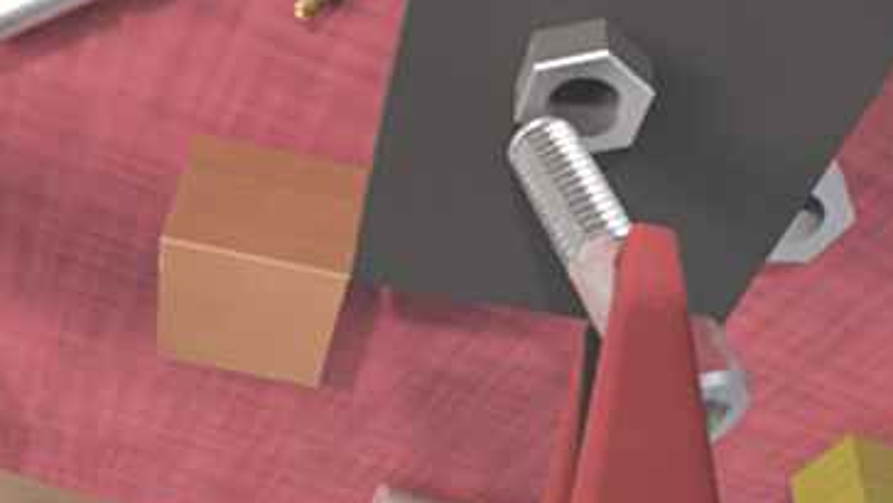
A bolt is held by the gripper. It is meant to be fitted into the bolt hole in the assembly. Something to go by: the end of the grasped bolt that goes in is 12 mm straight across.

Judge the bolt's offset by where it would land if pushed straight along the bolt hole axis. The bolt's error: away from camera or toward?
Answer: Away from the camera.
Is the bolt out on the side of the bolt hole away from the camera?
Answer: Yes
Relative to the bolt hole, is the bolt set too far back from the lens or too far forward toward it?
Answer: Too far back from the lens, 5.7 mm.
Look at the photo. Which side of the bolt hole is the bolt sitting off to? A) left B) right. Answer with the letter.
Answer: A
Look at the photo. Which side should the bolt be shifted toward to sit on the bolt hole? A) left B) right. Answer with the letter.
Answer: B
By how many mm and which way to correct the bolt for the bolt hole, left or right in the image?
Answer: 7.1 mm right
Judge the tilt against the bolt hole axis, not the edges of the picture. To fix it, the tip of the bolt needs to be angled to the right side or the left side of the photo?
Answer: It needs to be angled to the right side.
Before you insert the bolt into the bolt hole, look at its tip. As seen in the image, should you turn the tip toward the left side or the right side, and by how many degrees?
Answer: The right side, 20.1 degrees
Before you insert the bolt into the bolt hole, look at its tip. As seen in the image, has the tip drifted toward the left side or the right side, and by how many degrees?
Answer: The left side, 20.1 degrees
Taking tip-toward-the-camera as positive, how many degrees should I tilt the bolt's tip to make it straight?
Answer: -1.6 degrees
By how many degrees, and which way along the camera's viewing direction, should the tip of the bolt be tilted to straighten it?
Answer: 1.6° away from the camera
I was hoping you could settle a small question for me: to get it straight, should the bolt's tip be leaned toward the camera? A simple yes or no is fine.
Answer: No
